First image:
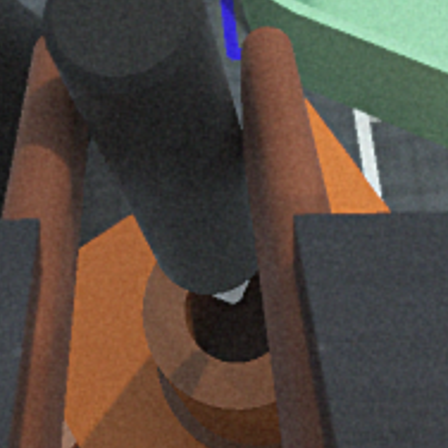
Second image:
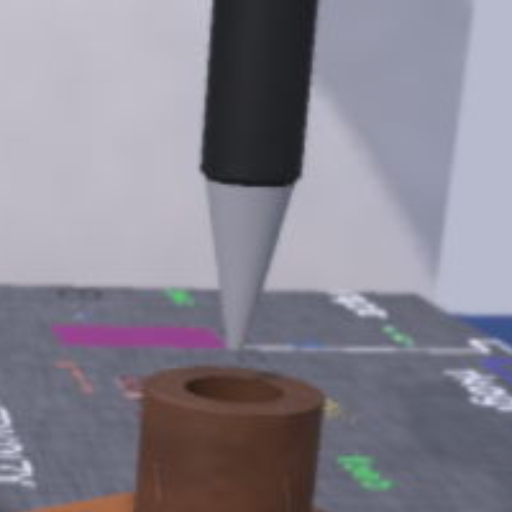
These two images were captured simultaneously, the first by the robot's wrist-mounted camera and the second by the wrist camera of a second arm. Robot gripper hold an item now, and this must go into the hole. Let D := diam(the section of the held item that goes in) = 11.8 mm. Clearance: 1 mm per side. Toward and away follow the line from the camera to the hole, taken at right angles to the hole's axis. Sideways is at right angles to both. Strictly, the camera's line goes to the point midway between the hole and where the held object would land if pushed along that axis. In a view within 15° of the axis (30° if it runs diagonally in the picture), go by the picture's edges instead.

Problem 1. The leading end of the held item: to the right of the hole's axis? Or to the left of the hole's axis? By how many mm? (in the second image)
0 mm

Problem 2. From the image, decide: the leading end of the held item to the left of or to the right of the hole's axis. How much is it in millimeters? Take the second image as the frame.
0 mm

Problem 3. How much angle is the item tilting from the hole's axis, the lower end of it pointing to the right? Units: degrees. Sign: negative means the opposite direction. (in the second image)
0.5
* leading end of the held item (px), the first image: [233, 293]
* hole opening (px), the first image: [236, 308]
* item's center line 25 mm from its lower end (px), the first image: [208, 230]
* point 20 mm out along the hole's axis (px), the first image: [216, 262]
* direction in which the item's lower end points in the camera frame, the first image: [0.18, 0.52, 0.84]
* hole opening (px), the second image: [233, 389]
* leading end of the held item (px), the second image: [236, 347]
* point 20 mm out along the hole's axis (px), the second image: [247, 244]
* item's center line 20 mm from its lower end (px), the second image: [248, 199]
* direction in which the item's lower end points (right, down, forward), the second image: [-0.04, 0.94, 0.34]
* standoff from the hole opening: 6 mm
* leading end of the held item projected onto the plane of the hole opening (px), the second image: [232, 390]
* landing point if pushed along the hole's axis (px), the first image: [238, 306]

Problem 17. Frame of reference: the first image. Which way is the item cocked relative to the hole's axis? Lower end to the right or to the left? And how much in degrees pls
0.5 deg left
